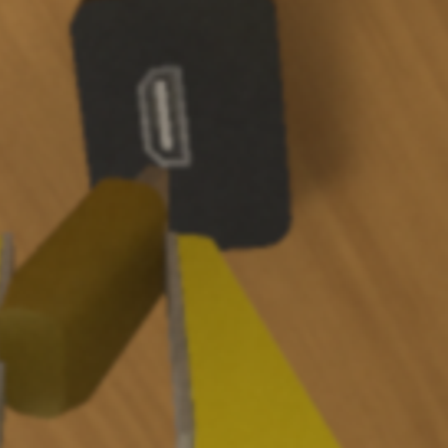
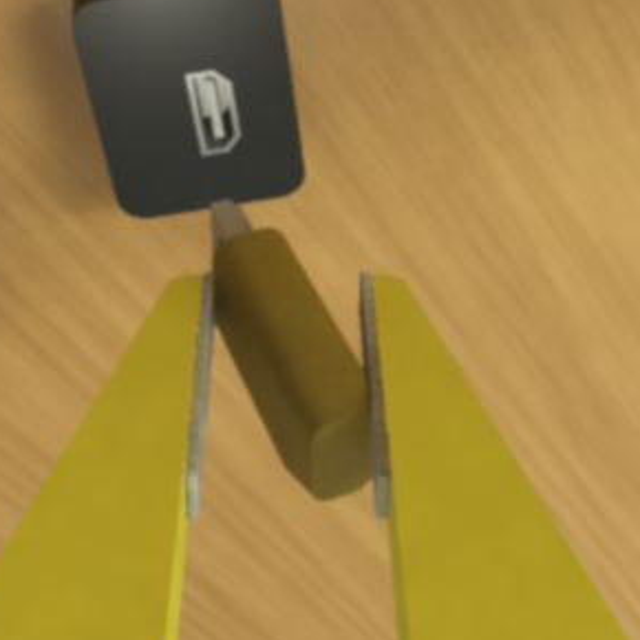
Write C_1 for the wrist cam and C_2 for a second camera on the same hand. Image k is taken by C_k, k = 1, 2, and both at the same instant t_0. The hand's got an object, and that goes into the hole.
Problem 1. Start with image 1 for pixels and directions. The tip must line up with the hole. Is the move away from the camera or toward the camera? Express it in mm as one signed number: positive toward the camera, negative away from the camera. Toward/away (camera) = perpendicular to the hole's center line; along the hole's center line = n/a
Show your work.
Image 1: tip at x=152, y=212, hole at x=163, y=117
Image 2: tip at x=226, y=238, hole at x=214, y=112
Let g be the gap along the axis, d the offset away from image 1's camera, and s the offset to the right in image 1
s ≈ 0.5 mm
In image 1 it looks 12.9 mm out along the axis: 0.35 g + 0.94 d = 12.9
In image 2 it looks 17.4 mm out along the axis: 0.6 g - 0.79 d - 0.13 s = 17.4
Solving: g = 31.7 mm, d = 1.9 mm
=> 1.9
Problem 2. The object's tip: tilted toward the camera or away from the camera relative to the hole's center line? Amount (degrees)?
Toward, 3 degrees
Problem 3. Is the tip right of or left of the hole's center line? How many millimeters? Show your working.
Tip at x=152, y=212, hole at x=163, y=117
Gap along the axis ≈ 31.8 mm
Pushed straight in, it lands at x=164, y=130
Its miss has a component of 2.9 px right
Scale that way ≈ 6.48 px/mm
Offset = 2.9 / 6.48 = 0.4 mm
=> Right, 0.4 mm
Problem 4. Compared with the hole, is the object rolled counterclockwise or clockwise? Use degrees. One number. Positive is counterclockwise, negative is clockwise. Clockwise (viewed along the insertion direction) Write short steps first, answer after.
Across its tip, its midline runs from x=136, y=210 to x=168, y=215
Matched to the hole, that would run from x=136, y=212 to x=168, y=213
So it's rolled about 7° clockwise
=> -7
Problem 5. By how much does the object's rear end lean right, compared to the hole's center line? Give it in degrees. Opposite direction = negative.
-15
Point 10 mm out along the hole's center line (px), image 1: x=159, y=140
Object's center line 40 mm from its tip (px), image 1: x=33, y=359
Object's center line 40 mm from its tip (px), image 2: x=339, y=450
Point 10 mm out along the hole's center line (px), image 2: x=218, y=152
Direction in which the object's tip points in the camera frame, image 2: [-0.36, -0.55, 0.75]
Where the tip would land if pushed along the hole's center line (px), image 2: x=213, y=102
